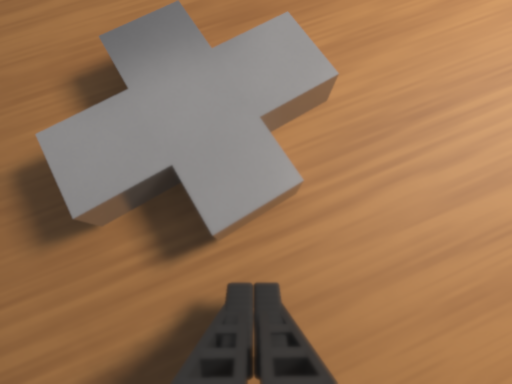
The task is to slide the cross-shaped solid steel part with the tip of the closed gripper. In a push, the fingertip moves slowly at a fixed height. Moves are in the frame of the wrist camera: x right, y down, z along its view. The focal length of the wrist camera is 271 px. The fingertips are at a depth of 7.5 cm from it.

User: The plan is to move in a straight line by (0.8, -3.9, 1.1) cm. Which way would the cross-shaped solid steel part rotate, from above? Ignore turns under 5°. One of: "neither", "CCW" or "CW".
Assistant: CCW
